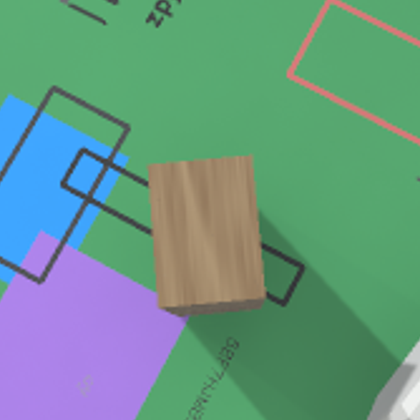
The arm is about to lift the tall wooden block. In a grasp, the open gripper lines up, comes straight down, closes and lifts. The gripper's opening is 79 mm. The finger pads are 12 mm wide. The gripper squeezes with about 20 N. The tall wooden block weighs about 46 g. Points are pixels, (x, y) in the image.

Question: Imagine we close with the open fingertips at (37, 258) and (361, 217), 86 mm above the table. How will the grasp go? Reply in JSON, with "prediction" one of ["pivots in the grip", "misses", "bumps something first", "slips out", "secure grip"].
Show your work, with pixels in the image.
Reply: Way in: clear.
Between the pads: nothing. They close 3 mm short of it.
Answer: {"prediction": "misses"}
